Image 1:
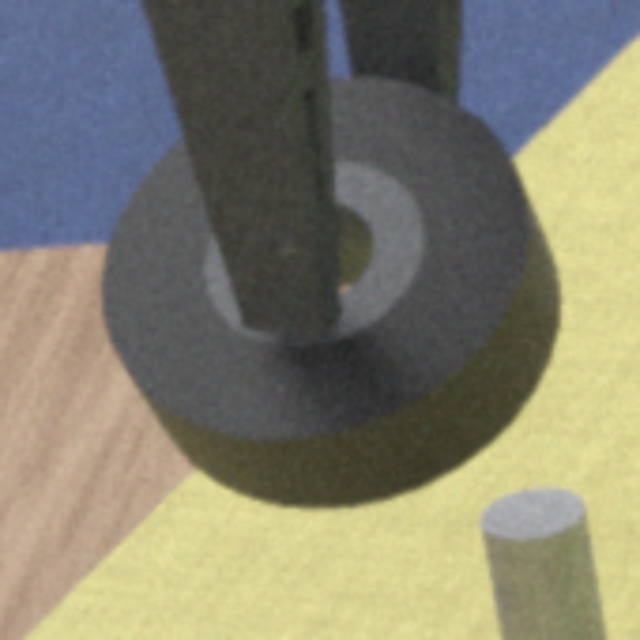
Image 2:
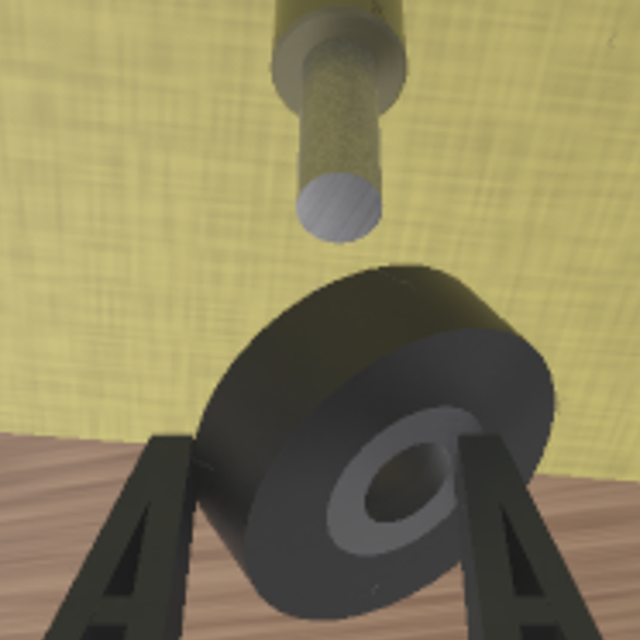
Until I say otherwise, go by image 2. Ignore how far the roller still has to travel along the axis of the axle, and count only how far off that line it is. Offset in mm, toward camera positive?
-12 mm
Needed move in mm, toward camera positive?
12 mm
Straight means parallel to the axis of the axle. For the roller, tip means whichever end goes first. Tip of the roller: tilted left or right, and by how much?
Left by 31°
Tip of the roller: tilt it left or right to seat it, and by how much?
Right by 31°
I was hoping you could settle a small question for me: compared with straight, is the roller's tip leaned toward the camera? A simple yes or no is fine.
No
